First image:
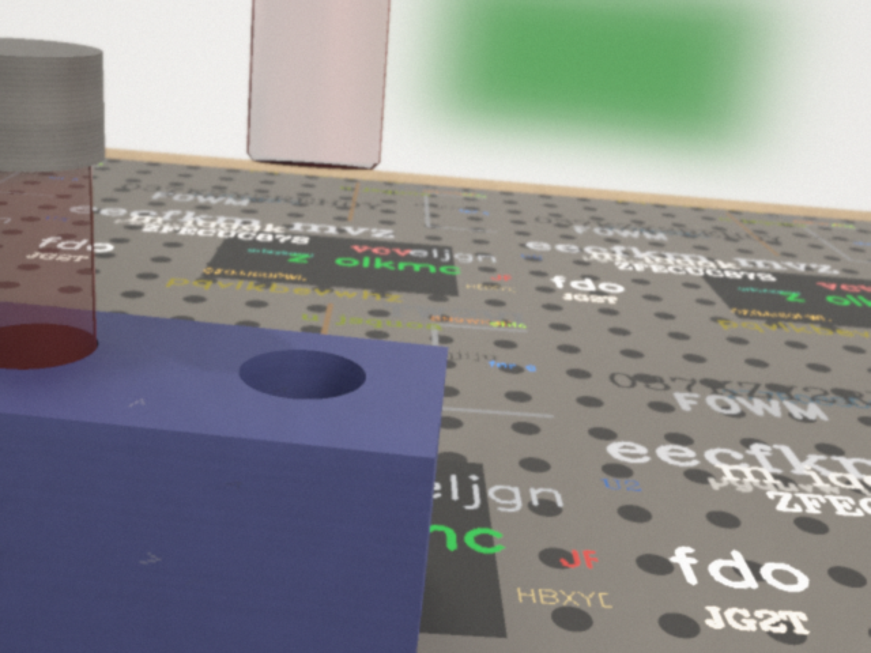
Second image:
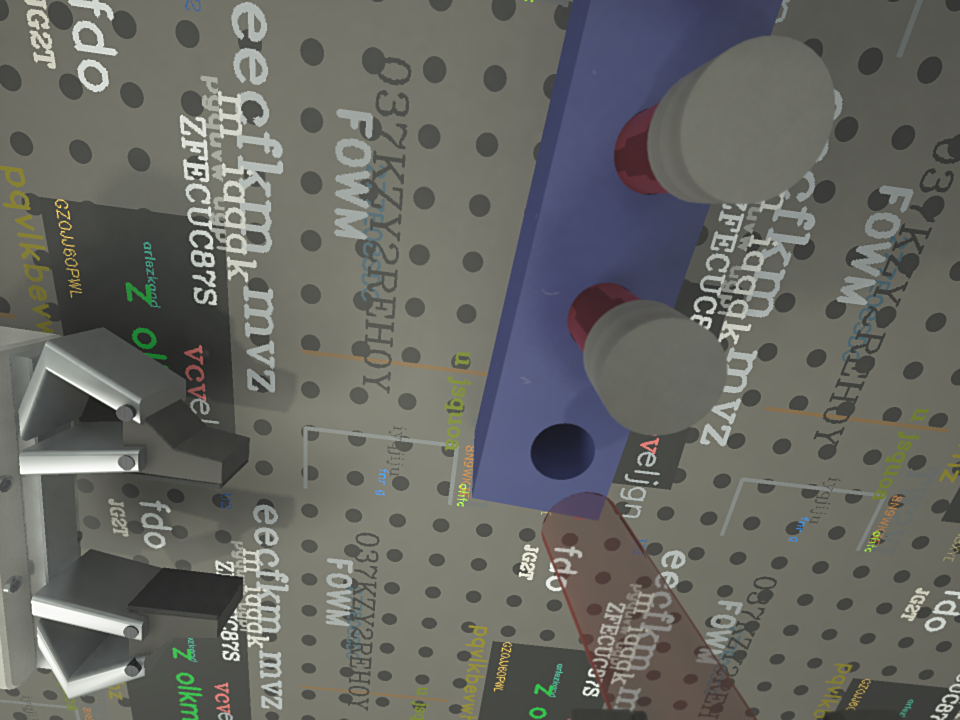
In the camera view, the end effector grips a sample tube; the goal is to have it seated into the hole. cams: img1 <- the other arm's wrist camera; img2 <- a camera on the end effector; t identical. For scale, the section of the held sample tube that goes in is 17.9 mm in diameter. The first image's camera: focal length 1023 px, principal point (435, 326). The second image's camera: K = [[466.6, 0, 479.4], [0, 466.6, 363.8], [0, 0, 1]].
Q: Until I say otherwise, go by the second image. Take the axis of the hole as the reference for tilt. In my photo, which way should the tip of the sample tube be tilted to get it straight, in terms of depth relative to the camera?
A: Away from the camera
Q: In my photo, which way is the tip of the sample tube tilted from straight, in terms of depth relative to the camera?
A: Toward the camera
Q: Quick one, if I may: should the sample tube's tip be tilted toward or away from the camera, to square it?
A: Away
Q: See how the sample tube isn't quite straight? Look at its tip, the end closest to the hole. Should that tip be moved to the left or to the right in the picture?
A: Right
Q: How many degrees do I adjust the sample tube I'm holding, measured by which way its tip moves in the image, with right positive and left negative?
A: 8°
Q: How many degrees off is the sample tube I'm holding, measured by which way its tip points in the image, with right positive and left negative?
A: -8°
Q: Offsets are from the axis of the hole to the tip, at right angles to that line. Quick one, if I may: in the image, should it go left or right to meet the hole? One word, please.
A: right
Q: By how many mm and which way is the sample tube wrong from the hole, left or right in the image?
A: 1 mm left
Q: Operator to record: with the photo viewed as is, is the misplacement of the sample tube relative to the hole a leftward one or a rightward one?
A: Leftward
